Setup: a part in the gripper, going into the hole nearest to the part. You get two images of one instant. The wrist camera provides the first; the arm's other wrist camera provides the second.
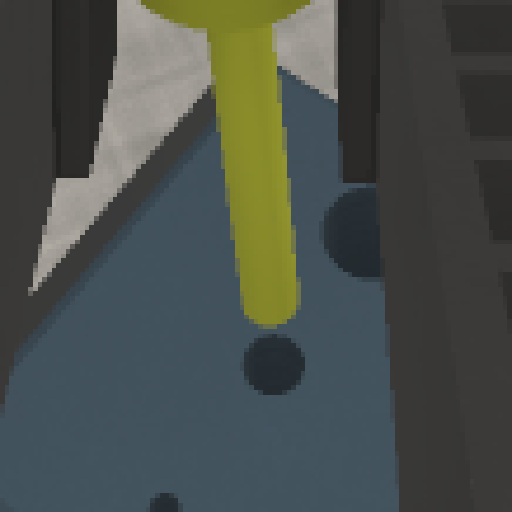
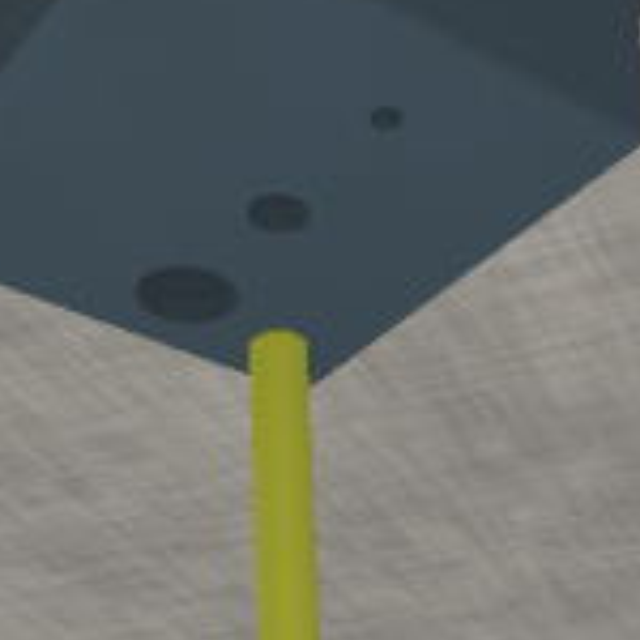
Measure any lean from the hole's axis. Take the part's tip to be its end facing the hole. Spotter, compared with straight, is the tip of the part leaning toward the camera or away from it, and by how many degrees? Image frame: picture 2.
Toward the camera, 5°

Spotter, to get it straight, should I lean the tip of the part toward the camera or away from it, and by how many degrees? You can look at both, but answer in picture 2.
Away from the camera, 5°

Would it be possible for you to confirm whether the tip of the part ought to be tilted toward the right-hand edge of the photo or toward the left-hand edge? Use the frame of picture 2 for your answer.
It ought to be tilted toward the right-hand edge.

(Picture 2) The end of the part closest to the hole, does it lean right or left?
It leans left.

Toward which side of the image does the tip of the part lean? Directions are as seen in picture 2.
Left
